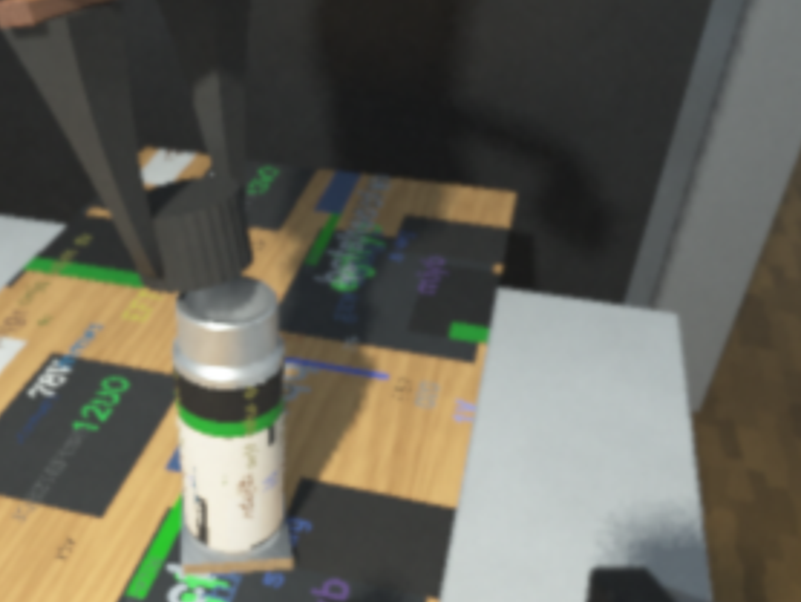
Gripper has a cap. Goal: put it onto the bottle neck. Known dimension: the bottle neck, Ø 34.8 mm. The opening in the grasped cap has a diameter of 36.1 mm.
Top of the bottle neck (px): (226, 298)
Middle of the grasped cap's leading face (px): (197, 268)
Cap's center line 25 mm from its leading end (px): (180, 198)
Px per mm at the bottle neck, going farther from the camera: 1.5
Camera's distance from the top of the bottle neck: 30.4 cm
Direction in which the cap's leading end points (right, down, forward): [0.18, 0.84, 0.51]
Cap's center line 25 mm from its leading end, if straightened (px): (193, 200)
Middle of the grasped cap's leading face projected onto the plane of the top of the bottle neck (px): (198, 284)
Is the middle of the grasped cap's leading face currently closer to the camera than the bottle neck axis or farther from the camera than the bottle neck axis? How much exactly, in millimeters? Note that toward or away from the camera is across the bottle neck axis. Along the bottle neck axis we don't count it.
Farther, 10 mm
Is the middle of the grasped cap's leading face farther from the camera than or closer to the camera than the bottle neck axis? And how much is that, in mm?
Farther, 10 mm
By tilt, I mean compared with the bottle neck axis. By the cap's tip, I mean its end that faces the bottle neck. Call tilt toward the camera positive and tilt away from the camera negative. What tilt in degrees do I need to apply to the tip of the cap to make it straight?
-8°
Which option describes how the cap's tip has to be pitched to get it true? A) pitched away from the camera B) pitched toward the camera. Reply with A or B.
A
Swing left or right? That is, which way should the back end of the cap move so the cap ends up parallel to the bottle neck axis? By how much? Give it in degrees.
Right, 10°
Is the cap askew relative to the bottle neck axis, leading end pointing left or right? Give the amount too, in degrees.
Right, 10°
